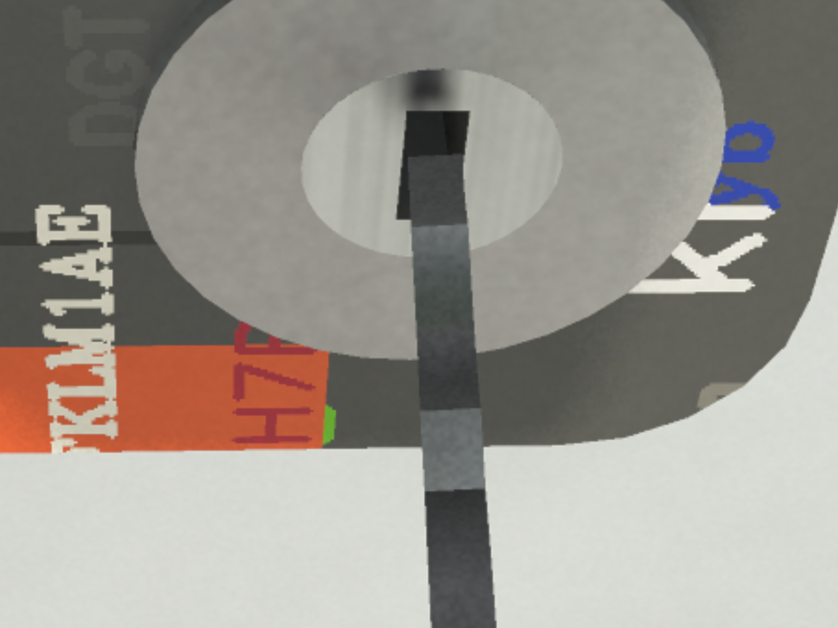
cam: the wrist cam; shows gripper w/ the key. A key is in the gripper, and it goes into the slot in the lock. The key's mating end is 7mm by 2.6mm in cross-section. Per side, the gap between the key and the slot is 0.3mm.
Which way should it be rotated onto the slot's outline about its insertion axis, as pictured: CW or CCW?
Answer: CW
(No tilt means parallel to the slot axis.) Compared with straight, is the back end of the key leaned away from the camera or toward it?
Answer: Away from the camera
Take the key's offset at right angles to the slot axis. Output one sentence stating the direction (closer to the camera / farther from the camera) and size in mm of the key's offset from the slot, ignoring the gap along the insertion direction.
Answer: The key is 2.4 mm closer to the camera.
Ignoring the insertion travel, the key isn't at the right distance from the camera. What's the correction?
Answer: Move it farther from the camera.
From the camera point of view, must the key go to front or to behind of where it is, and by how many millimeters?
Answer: To behind, 2.4 mm
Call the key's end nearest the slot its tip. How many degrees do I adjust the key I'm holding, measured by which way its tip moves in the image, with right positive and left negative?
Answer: -3°
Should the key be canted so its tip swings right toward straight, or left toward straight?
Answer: Left
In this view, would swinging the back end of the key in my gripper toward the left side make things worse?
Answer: Yes
